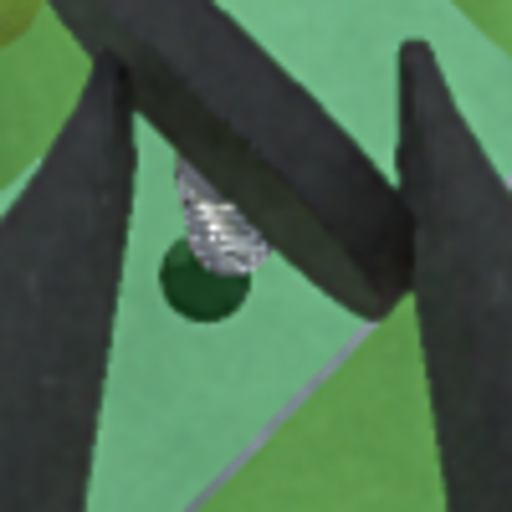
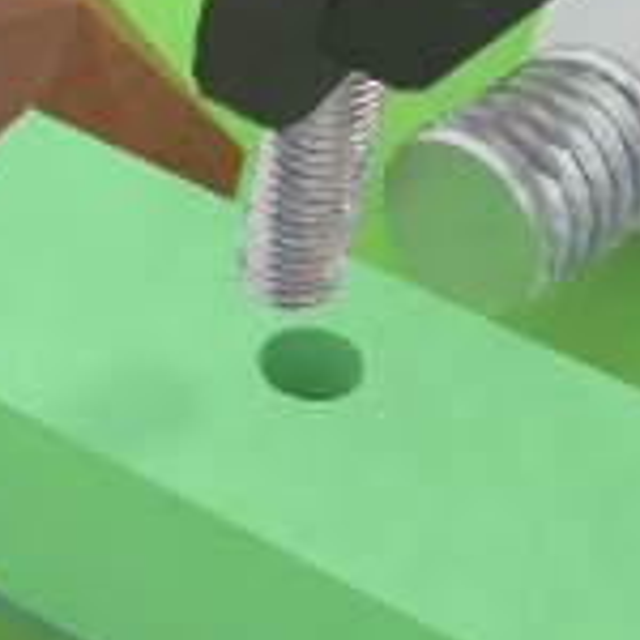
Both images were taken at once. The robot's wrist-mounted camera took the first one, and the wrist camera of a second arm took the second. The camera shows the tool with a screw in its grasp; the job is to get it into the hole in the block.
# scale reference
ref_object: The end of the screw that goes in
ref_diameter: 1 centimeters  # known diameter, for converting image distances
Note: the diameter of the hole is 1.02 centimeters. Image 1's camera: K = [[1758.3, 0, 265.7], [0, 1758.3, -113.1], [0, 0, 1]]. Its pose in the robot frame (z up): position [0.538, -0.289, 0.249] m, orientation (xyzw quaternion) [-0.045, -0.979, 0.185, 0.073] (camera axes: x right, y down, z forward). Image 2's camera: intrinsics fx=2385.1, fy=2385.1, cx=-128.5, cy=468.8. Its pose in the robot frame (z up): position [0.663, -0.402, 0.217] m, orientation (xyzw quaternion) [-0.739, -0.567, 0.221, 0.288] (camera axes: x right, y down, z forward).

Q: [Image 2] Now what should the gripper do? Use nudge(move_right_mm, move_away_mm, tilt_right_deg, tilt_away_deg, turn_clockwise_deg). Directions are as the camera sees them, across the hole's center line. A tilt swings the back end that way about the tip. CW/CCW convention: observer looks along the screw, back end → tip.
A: nudge(3.7, -0.6, -2, 7, 0)
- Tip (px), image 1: (233, 229)
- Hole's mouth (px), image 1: (205, 276)
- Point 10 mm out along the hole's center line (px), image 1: (214, 260)
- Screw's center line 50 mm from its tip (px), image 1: (223, 96)
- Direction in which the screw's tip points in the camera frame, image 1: [0.00, 0.39, 0.92]
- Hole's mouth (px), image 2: (311, 363)
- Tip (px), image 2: (287, 274)
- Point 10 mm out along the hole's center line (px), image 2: (325, 287)
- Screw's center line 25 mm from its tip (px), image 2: (328, 85)
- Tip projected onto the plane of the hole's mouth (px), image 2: (273, 352)
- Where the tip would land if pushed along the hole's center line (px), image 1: (223, 247)
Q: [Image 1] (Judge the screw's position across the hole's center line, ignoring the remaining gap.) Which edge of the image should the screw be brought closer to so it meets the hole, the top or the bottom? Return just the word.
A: bottom
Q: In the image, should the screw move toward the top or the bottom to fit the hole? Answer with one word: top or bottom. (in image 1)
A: bottom
